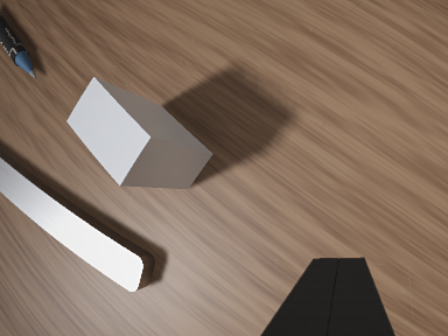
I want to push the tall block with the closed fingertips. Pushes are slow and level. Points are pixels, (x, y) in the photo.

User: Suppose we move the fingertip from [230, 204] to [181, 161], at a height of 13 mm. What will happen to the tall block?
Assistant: It slides along with almost no turn.
